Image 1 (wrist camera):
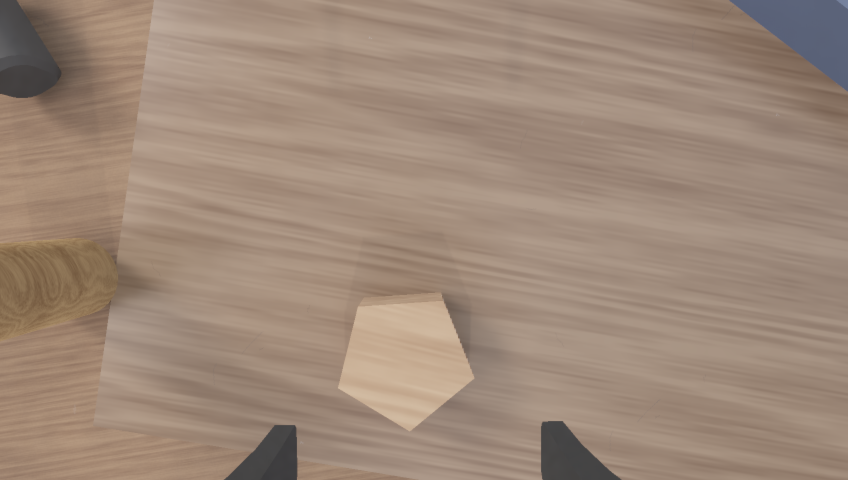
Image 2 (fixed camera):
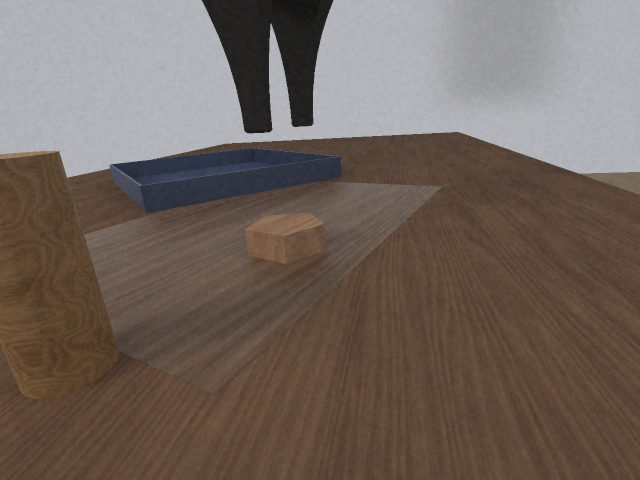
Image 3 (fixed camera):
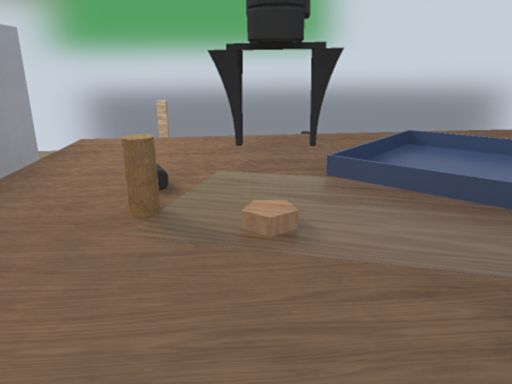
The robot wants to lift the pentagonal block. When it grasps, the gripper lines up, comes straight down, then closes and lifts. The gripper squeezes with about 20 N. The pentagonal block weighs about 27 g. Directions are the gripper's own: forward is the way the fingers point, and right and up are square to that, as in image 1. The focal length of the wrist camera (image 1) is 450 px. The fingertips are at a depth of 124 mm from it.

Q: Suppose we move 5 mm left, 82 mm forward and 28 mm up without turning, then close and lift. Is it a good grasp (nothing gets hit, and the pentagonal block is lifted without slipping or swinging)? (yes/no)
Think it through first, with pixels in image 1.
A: Open fingertips: (331, 294) and (479, 293)
Their height above the table: 5 mm
Way in: clear.
The fingers overlap it by 15 mm from their tips.
Width at the pads: 39 mm
Once gripped, the pads press on it about 20° from head-on.
Weight: about 27 g
Center of mass: (405, 353), 23 mm horizontally from the middle of where it's gripped
The pads can hold that.
Answer: yes

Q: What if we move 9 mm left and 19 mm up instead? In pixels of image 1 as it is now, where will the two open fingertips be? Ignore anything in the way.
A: (262, 382) and (509, 379)

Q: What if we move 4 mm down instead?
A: (297, 466) and (540, 462)
